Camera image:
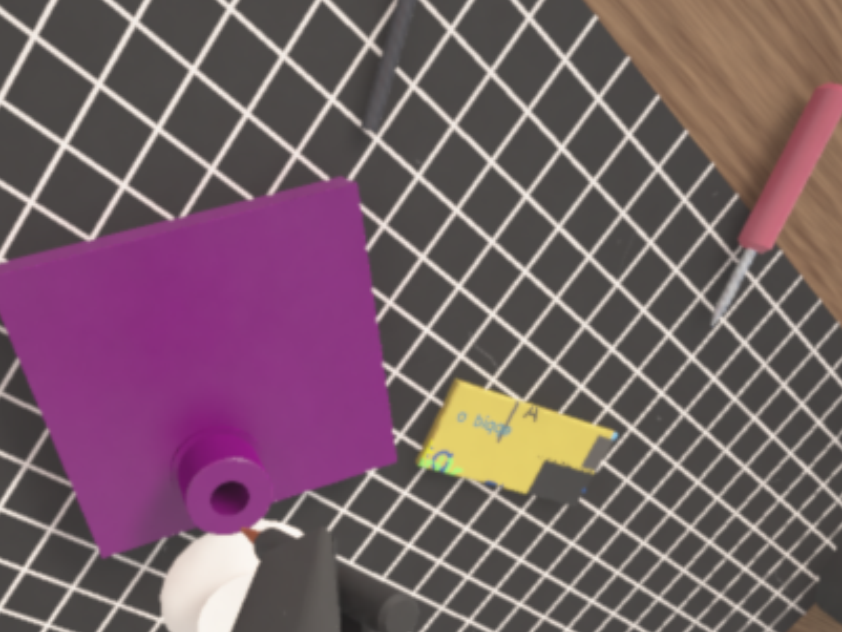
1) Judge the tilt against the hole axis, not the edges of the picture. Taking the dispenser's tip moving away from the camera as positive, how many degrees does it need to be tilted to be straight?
-12°
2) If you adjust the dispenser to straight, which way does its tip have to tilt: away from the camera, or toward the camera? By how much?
Toward the camera, 12 degrees
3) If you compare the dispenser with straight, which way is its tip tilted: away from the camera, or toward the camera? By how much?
Away from the camera, 12 degrees
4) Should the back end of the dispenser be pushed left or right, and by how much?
Left, 17°
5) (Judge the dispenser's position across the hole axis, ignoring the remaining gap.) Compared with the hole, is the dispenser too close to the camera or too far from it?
Too close
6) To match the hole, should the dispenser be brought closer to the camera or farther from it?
Farther
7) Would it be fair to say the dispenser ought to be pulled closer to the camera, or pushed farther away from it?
pushed
